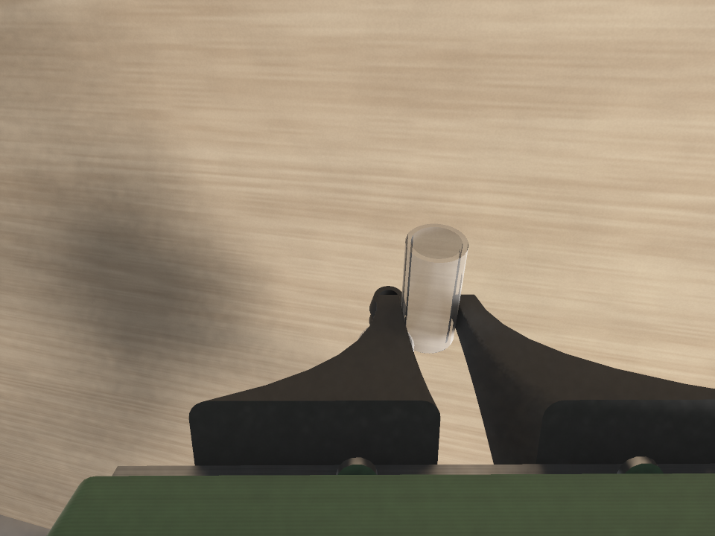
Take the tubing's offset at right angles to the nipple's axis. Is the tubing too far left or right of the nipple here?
right
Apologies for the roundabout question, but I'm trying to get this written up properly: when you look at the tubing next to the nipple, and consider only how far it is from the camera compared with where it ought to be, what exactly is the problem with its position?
It's too close to the camera
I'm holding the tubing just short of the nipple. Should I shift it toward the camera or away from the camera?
I should shift it away from the camera.
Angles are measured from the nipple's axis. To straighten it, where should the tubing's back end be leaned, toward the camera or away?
It should be leaned toward the camera.
